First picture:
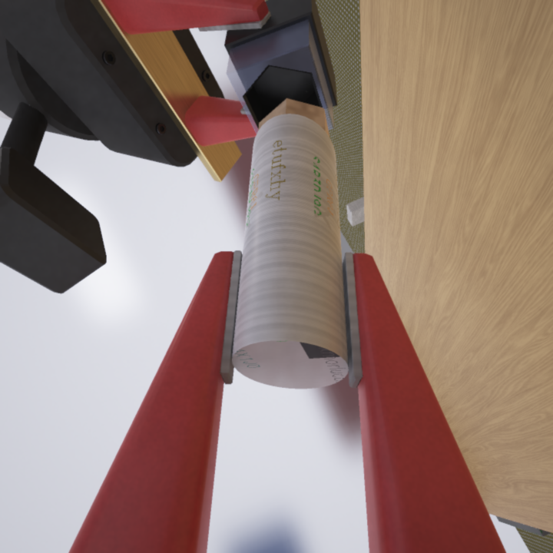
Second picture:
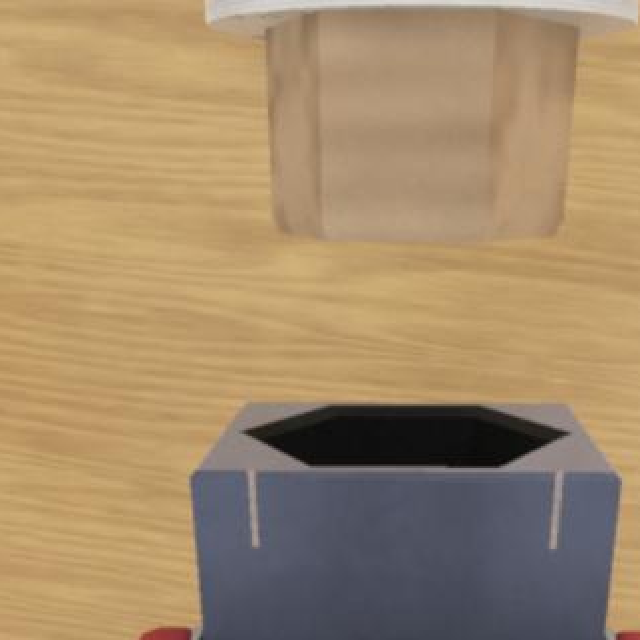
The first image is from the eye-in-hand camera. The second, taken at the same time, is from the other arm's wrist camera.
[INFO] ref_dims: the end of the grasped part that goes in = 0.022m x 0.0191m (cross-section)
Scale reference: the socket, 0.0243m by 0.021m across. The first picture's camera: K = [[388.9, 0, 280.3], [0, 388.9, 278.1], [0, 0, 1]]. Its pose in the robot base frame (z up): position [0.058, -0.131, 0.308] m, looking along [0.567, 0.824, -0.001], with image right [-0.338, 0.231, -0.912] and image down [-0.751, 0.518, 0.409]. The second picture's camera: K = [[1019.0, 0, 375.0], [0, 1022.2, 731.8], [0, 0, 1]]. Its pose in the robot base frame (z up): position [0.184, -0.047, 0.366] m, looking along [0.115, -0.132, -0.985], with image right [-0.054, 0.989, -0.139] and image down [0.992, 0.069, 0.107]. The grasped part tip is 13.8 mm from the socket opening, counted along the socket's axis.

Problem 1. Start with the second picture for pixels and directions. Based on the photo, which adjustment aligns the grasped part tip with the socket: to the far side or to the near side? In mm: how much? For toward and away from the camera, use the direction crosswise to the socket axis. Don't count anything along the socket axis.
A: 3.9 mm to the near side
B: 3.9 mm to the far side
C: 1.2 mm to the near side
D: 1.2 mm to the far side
A
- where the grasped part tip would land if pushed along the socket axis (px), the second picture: (412, 422)
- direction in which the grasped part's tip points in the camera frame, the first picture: [0.03, -0.86, 0.52]
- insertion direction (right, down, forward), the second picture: [0.00, 0.88, 0.47]
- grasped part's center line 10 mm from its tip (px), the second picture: (418, 78)
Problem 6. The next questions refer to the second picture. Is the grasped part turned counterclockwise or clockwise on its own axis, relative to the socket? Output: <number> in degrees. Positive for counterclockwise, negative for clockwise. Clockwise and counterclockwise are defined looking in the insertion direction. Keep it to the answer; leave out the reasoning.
-5
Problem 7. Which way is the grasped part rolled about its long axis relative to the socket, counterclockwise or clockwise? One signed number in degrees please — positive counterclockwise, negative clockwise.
-5
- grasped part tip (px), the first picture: (295, 129)
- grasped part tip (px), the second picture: (414, 234)
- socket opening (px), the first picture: (283, 103)
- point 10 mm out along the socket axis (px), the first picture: (282, 123)
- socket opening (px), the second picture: (405, 432)
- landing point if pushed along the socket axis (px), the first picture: (295, 101)
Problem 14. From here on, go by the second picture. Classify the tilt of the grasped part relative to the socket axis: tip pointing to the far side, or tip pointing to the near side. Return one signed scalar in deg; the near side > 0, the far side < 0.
-1
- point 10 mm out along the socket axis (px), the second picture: (406, 294)
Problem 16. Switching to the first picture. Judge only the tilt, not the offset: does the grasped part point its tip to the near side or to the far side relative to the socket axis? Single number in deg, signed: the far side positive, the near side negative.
-1
